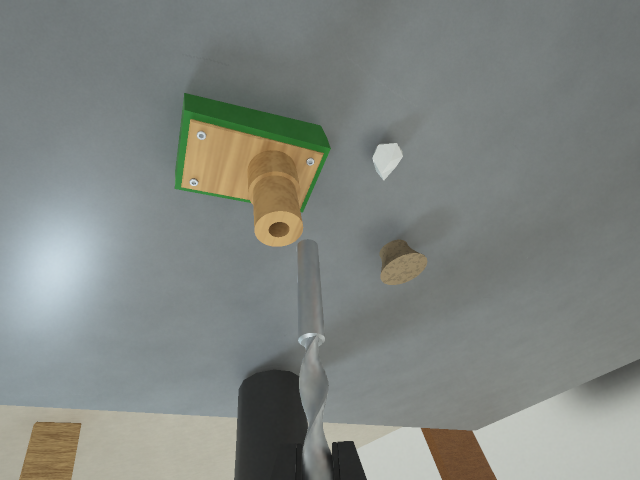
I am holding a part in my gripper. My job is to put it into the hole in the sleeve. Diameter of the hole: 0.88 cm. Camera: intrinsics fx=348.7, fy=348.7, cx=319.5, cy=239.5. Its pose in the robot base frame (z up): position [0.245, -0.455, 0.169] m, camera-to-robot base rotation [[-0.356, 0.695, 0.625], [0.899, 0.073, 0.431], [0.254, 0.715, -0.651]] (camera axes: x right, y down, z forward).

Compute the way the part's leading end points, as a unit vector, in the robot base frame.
[-0.02, 0.20, -0.98]

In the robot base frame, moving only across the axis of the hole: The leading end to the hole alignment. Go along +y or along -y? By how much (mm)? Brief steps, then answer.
Move right ≈ -10.4 mm, along [-0.41, 0.91, 0.09]
Move farther from the camera ≈ -0.5 mm, along [0.91, 0.41, 0.04]
y: -10.4 × 0.91 + -0.5 × 0.41 = -9.7 mm
Answer: -y, 9.7 mm

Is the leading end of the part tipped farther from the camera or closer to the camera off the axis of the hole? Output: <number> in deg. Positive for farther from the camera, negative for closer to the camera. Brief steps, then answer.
If it were straight, the part would be seen about 47° from end-on
It's seen about 45° from end-on
Its back end leans 47 - 45 = 2° closer to the camera, so its leading end points farther from the camera
Answer: 2

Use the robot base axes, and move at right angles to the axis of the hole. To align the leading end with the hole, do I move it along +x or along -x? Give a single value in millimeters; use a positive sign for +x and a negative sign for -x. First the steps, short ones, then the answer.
Move right ≈ -10.4 mm, along [-0.41, 0.91, 0.09]
Move farther from the camera ≈ -0.5 mm, along [0.91, 0.41, 0.04]
x: -10.4 × -0.41 + -0.5 × 0.91 = 3.8 mm
Answer: 3.8

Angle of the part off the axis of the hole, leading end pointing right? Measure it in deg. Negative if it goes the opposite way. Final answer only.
6

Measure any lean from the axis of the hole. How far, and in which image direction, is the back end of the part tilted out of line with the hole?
6° to the left

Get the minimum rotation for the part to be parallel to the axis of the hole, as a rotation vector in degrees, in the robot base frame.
[-6, -1, 0]

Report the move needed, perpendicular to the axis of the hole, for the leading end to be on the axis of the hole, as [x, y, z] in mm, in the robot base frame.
[3.8, -9.7, -1.0]
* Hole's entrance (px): (279, 229)
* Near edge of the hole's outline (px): (277, 222)
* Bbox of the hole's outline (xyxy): [268, 222, 289, 237]
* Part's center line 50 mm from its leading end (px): (312, 363)
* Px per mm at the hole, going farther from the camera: 1.7
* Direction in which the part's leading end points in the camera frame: [-0.06, -0.70, 0.71]
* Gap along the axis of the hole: 10.9 mm
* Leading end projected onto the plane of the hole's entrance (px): (303, 226)
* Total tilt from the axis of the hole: 6°
